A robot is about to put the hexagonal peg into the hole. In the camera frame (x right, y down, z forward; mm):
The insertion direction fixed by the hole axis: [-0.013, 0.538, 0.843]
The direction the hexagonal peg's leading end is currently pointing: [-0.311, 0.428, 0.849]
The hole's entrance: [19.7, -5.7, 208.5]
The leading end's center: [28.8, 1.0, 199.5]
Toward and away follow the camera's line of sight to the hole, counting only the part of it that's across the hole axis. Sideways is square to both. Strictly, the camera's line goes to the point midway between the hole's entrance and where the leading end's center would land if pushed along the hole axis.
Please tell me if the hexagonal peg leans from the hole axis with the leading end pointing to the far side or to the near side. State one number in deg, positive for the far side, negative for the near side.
1.5

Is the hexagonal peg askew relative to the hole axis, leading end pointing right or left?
left

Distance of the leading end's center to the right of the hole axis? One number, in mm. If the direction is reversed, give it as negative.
11.2

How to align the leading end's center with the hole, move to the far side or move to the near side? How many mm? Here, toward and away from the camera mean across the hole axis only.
8.1 mm to the far side
